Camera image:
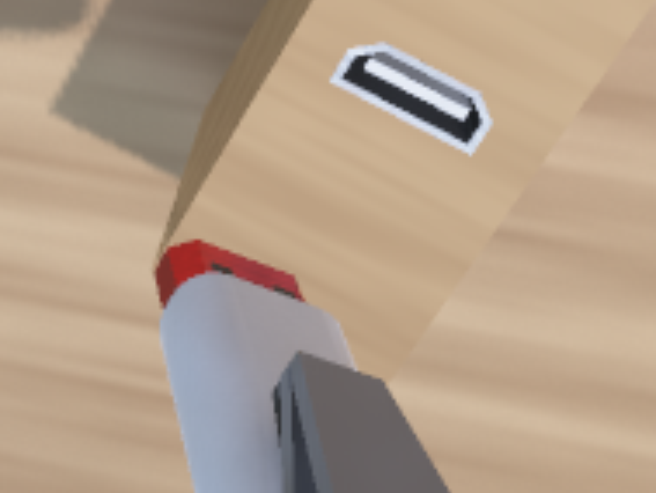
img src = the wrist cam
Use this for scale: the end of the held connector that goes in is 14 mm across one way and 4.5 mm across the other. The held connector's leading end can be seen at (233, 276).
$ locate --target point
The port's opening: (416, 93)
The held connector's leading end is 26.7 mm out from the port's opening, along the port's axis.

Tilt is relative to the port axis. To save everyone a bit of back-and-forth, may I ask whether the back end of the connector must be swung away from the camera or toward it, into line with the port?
Away
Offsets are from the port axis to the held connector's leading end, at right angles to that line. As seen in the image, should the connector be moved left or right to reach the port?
Right
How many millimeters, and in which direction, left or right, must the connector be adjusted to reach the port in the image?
13.6 mm, right
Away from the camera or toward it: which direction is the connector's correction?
Toward the camera.
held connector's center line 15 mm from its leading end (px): (262, 370)
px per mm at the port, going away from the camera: 9.0
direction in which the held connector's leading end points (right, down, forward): [-0.09, -0.38, 0.92]
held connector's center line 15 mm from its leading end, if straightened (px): (209, 372)
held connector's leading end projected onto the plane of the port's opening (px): (269, 136)
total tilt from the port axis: 17°
